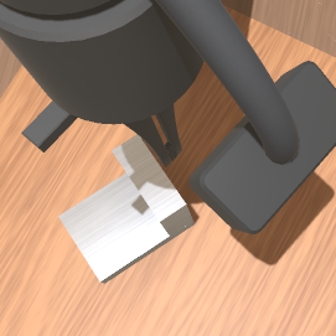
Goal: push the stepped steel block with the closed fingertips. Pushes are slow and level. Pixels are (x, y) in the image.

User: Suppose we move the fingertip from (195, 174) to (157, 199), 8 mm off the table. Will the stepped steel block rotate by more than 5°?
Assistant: No

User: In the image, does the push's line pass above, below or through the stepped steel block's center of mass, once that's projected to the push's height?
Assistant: Through it

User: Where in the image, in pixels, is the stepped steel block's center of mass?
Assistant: (140, 204)

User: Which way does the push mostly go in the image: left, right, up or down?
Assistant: left
